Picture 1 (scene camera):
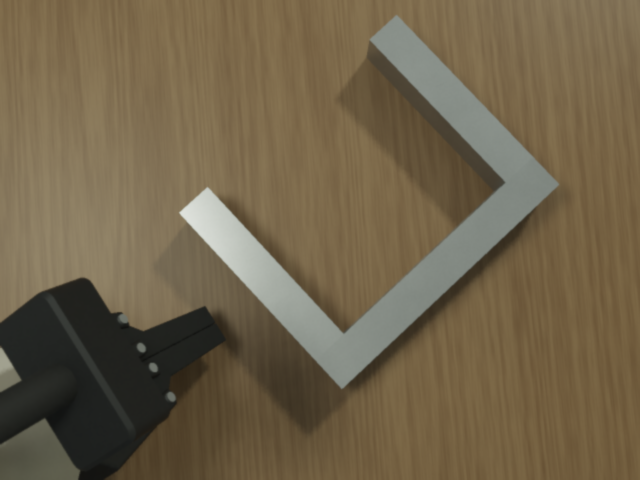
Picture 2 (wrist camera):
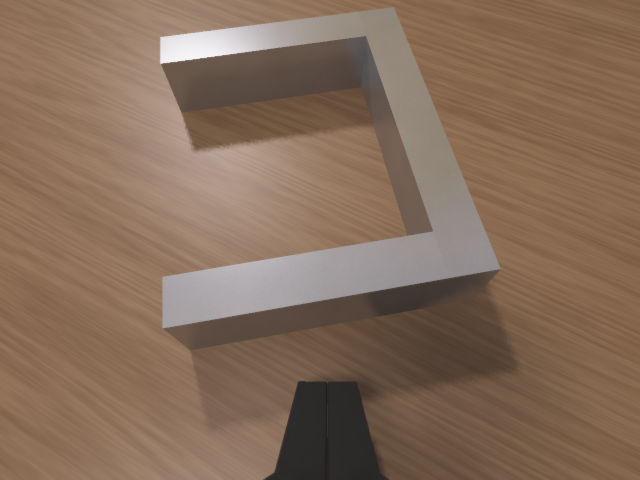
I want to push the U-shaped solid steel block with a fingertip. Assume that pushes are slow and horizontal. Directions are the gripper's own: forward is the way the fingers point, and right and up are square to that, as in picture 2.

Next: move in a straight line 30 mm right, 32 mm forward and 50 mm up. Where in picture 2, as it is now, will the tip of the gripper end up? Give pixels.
[403, 253]

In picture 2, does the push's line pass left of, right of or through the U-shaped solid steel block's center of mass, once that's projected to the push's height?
Right of it

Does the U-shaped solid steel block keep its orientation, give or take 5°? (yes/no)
no
